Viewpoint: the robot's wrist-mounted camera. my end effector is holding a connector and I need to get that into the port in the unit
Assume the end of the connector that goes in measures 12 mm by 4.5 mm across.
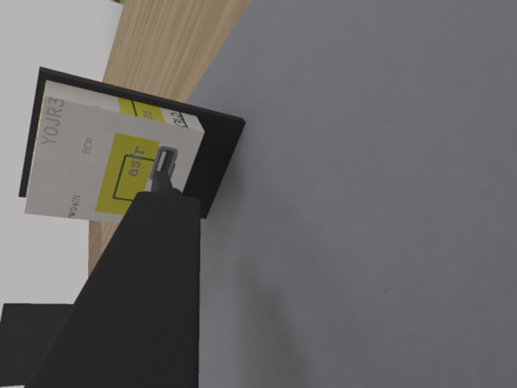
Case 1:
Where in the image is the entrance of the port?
[163, 164]
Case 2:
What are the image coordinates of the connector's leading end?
[158, 185]
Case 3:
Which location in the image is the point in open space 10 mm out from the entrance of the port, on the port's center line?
[168, 179]
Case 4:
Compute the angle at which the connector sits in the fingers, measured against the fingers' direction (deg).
19
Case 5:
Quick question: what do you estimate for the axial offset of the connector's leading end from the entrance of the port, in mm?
15
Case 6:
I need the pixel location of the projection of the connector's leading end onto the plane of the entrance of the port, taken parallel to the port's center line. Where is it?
[151, 162]
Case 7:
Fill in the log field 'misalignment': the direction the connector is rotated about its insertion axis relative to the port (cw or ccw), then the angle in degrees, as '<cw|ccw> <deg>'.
ccw 7
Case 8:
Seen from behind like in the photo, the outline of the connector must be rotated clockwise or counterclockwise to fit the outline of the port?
clockwise
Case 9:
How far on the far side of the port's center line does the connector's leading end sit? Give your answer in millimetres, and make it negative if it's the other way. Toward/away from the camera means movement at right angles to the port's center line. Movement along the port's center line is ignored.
-2
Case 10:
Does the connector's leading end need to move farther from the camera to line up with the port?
Yes
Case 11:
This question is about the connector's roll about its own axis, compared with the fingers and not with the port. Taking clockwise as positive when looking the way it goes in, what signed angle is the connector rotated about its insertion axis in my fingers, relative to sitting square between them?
5°
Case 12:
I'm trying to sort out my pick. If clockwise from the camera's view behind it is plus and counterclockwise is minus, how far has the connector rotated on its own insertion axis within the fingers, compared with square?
5°
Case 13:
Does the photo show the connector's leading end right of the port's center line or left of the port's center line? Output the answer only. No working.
Left
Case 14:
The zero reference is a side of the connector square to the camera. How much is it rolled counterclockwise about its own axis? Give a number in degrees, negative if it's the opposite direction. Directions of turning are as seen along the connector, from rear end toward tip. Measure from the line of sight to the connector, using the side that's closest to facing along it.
-22
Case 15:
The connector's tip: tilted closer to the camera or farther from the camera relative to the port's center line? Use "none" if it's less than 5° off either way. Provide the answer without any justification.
none
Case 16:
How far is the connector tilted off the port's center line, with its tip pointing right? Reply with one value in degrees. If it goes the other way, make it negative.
0
